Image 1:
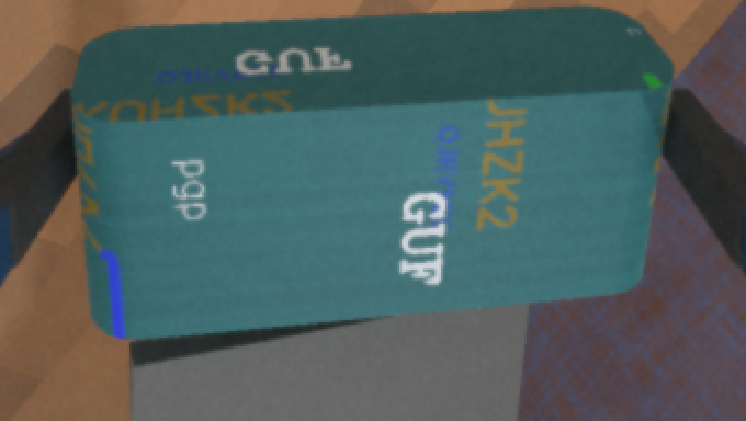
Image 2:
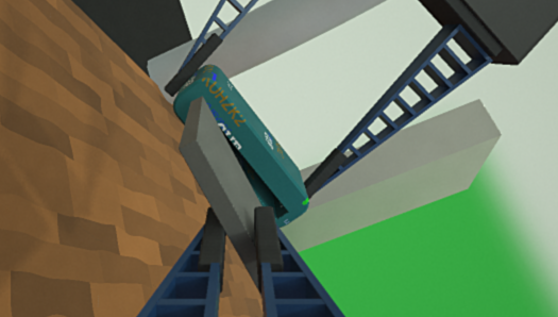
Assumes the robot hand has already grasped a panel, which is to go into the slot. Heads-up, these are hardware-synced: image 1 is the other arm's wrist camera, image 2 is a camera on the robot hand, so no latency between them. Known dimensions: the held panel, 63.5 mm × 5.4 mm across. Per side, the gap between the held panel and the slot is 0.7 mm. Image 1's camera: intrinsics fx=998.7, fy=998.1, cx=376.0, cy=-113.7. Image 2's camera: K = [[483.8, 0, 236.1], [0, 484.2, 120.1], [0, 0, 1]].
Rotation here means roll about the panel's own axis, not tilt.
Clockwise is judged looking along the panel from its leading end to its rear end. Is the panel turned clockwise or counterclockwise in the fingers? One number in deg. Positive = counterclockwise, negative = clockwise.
-27
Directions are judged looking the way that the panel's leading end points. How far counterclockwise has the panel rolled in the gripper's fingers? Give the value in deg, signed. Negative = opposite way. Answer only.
+27
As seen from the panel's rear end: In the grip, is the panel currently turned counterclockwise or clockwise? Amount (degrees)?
counterclockwise, 27°
